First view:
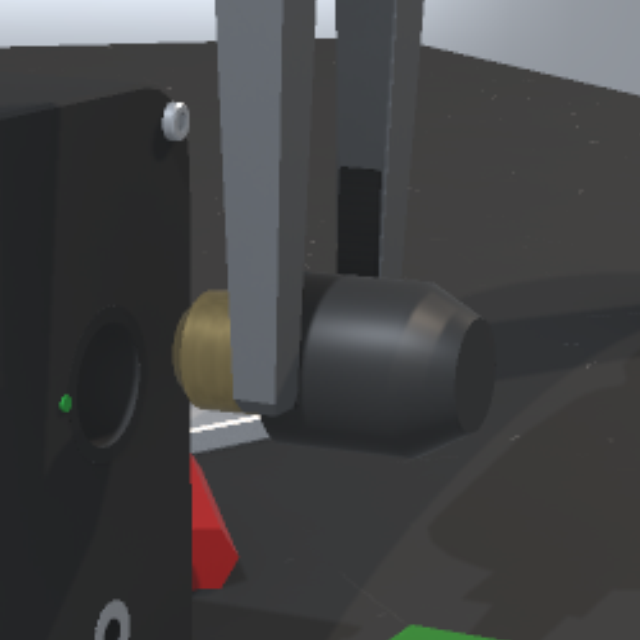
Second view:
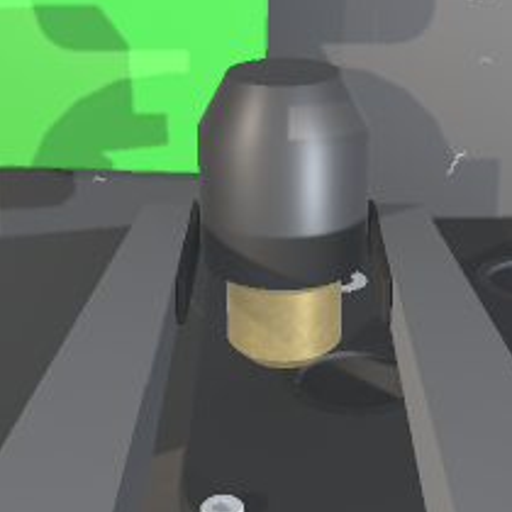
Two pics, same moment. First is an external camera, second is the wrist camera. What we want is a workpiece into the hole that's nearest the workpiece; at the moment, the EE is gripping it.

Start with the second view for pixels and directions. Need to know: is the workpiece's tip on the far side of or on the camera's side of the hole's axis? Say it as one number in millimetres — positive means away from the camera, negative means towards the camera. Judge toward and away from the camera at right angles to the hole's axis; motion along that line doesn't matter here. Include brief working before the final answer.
The second view: tip at (284, 348), hole at (354, 378)
The first view: tip at (192, 348), hole at (108, 384)
Let g be the gap along the axis, d the offset away from the second view's camera, and s the offset to the right in the second view
s ≈ -9.7 mm
In the second view it looks 3.7 mm out along the axis: 0.87 g + 0.49 d + 0.02 s = 3.7
In the first view it looks -6.0 mm across the axis (down is positive): 0.97 d + 0.23 s = -6.0
Solving: g = 6.7 mm, d = -3.9 mm
Answer: -3.9
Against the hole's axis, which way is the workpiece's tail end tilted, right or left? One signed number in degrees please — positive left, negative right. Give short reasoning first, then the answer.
Tip at (284, 348)
30 mm back along its center line: (283, 137)
If it were straight, that would be at (284, 136)
The difference has a component of 0.8 px left
At about 7.85 px/mm, that's 0.8 / 7.85 = 0.1 mm
Its tail end leans asin(0.1 / 30) = 0° that way
Answer: 0
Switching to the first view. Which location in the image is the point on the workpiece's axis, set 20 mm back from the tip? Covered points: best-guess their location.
(335, 362)
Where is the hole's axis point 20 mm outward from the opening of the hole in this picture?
(252, 403)
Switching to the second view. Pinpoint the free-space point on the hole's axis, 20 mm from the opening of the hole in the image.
(357, 246)
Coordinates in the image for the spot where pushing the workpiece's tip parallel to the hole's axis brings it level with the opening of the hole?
(284, 391)
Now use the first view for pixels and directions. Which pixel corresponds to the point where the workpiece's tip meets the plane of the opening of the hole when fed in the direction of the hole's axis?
(146, 342)
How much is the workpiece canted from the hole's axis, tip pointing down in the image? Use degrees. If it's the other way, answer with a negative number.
1
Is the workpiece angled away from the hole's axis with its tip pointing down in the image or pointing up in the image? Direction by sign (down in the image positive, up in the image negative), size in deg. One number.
1
